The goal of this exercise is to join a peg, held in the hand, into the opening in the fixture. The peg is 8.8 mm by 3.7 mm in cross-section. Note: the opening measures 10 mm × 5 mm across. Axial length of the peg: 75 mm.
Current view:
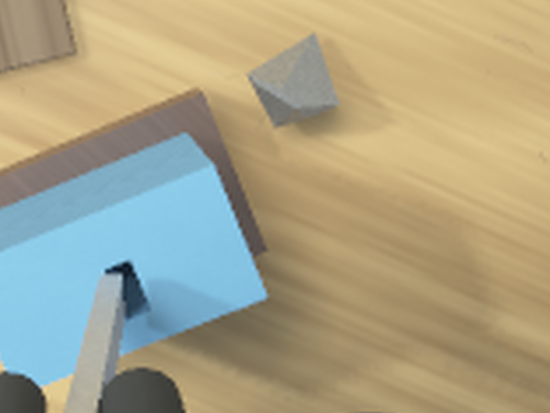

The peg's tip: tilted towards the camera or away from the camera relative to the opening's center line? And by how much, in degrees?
1° towards

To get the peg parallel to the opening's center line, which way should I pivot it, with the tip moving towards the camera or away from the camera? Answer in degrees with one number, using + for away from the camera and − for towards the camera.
1

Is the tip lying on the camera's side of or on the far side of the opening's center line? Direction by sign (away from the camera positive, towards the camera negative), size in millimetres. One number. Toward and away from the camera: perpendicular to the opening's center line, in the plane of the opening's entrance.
-1.1

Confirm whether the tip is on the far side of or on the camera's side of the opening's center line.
camera's side

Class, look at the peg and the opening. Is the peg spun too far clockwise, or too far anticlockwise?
clockwise

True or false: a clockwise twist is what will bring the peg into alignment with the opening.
False

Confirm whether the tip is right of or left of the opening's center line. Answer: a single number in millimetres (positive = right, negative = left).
-2.8

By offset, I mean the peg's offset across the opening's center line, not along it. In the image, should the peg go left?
No

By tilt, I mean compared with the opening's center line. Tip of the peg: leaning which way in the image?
Right

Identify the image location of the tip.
(112, 298)

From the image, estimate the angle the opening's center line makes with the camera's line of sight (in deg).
15

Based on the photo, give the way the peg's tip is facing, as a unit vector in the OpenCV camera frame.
[0.12, -0.18, 0.98]

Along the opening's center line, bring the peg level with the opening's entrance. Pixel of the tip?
(111, 285)
